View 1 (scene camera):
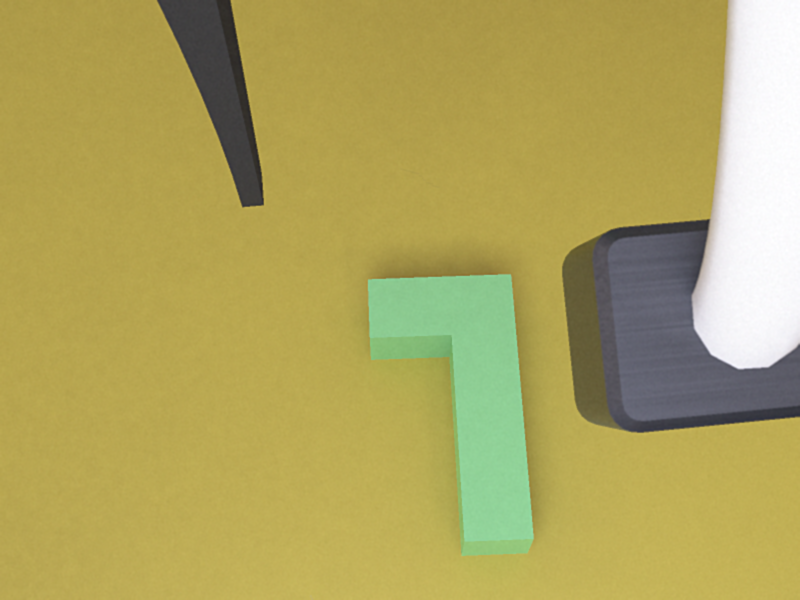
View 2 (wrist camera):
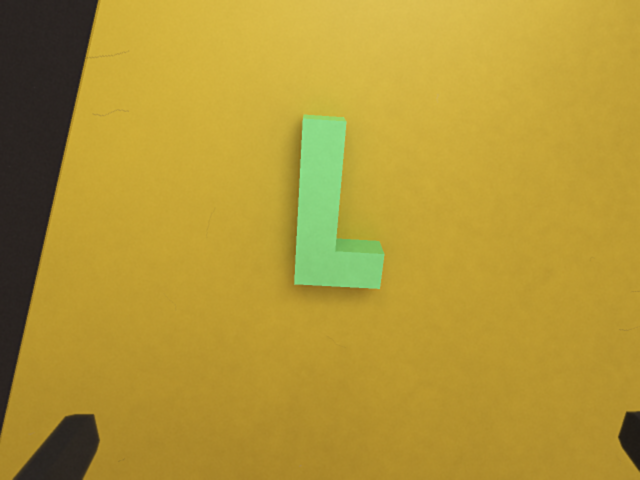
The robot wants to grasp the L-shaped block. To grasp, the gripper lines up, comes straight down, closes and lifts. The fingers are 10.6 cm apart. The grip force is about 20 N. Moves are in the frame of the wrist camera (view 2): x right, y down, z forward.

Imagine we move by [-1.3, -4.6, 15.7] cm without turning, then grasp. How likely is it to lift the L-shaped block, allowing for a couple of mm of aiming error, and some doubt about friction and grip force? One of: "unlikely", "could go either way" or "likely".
could go either way

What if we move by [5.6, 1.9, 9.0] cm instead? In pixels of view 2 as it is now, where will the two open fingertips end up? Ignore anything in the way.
[347, 379] and [607, 378]

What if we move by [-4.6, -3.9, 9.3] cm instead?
[98, 237] and [356, 237]

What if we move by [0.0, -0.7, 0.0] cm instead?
[97, 393] and [622, 391]
